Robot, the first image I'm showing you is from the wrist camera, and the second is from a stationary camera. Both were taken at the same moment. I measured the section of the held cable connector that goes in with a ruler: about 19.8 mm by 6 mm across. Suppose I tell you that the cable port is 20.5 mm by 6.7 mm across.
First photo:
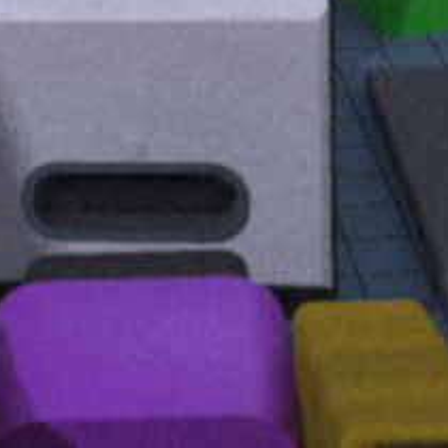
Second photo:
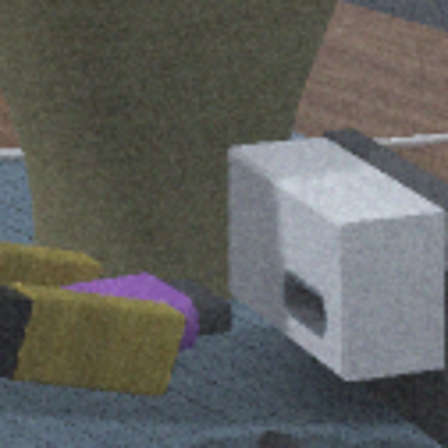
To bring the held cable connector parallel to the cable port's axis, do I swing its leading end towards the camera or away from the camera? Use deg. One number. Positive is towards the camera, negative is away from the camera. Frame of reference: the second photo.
+6
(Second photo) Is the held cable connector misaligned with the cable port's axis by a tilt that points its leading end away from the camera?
Yes
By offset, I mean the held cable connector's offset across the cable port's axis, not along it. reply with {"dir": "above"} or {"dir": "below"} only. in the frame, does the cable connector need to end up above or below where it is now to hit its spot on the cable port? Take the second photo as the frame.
{"dir": "below"}
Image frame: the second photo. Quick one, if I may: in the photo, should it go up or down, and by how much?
Down, 2.0 mm
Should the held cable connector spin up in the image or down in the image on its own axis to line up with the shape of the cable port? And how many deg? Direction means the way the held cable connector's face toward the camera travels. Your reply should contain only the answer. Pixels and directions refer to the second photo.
Up, 1°
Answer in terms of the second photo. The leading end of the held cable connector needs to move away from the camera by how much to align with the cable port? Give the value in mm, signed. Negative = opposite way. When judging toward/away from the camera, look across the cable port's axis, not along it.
+2.6
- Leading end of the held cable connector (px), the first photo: (136, 279)
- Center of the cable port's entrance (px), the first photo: (135, 202)
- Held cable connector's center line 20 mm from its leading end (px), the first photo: (140, 420)
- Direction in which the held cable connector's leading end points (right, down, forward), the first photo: [0.01, -0.30, 0.95]
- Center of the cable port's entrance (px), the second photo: (304, 303)
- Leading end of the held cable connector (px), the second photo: (209, 304)
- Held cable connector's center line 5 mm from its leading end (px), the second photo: (183, 308)
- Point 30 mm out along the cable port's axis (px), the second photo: (142, 324)
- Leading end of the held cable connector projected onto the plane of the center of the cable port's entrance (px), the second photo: (308, 292)
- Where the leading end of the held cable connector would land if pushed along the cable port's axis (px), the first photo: (153, 178)
